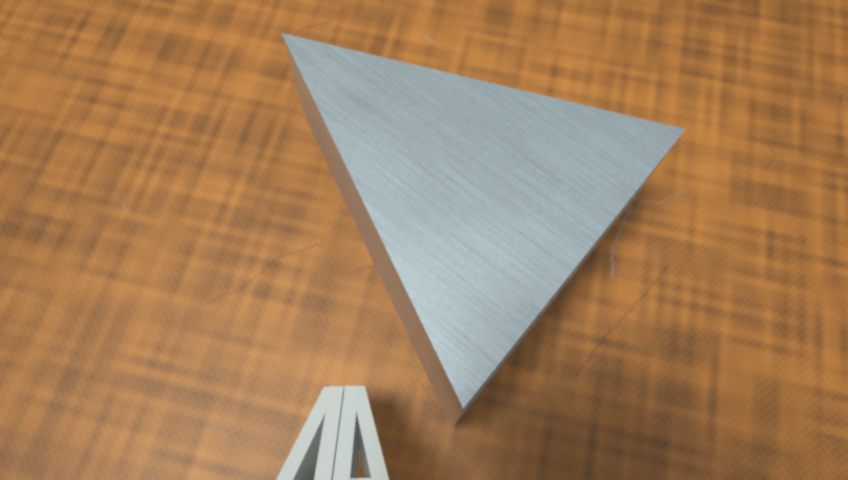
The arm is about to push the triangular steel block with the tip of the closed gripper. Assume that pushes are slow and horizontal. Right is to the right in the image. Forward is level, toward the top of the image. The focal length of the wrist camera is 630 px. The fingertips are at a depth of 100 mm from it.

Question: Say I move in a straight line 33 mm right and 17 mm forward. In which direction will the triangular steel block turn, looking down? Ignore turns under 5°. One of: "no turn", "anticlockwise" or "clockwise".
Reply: anticlockwise
